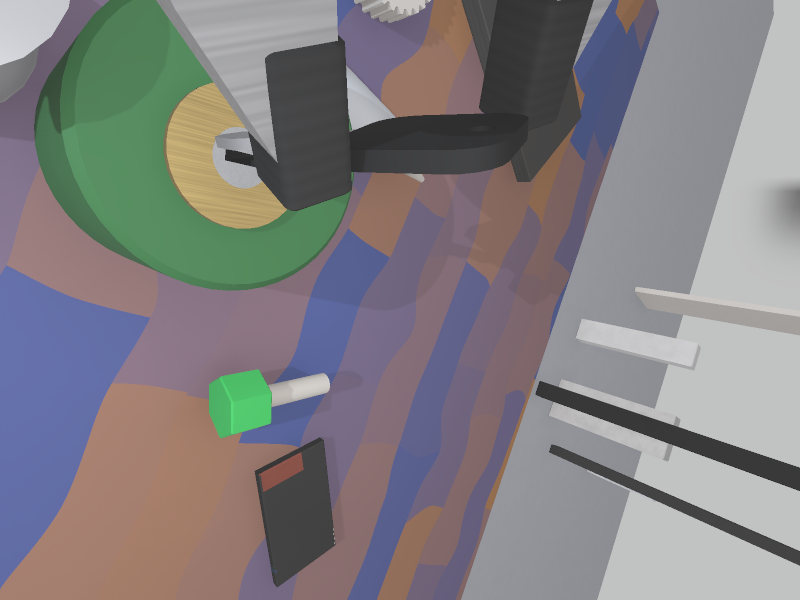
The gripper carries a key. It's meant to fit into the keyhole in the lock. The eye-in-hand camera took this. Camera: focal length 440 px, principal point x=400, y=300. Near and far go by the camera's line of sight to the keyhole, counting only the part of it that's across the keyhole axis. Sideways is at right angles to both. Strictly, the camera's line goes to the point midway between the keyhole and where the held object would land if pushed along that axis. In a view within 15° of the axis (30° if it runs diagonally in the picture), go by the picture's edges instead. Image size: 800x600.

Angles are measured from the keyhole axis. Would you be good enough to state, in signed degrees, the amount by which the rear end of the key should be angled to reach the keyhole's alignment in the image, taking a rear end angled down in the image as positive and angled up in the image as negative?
-6°

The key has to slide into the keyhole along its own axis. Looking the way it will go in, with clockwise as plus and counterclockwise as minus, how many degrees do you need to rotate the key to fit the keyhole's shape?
+27°

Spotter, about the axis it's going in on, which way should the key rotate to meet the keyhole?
Clockwise

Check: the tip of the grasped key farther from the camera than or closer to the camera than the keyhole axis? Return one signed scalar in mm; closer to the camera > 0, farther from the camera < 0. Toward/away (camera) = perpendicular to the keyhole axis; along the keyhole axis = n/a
7.6

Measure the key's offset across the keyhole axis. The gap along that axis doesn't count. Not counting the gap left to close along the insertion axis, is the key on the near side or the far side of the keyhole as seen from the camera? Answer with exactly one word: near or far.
near

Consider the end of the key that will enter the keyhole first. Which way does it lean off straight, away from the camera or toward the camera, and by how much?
Toward the camera, 21°

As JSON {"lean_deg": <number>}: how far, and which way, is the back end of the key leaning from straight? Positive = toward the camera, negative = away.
{"lean_deg": -21}

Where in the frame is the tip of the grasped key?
x=219, y=140

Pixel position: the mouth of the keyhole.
x=241, y=158

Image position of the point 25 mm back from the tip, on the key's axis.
x=329, y=140

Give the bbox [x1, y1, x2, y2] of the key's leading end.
[214, 134, 225, 147]

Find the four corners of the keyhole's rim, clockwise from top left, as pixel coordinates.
x=225, y=148, x=258, y=156, x=257, y=167, x=224, y=160

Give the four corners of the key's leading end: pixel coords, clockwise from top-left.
x=214, y=136, x=222, y=134, x=225, y=144, x=217, y=147

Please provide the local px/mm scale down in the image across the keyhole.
4.8

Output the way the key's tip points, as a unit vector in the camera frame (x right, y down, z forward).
[-0.91, -0.14, 0.39]

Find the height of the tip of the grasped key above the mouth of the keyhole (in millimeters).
8.7

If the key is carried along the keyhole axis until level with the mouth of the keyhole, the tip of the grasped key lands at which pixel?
x=203, y=144

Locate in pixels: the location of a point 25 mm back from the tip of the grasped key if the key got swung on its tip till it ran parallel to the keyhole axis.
x=285, y=128
